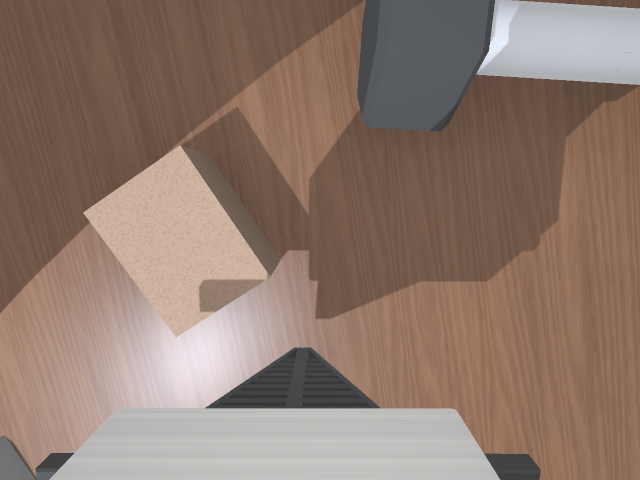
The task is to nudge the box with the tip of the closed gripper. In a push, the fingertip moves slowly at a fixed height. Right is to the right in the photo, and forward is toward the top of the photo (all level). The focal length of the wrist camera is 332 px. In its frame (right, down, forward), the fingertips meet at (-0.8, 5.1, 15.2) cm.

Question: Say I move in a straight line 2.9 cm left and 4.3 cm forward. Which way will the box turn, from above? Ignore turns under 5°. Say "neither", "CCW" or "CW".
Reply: CCW

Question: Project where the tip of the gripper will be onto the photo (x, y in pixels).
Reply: (235, 260)

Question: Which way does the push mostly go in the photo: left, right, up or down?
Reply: up

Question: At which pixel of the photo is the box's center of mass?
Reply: (194, 239)

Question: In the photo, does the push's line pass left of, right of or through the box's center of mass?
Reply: Right of it
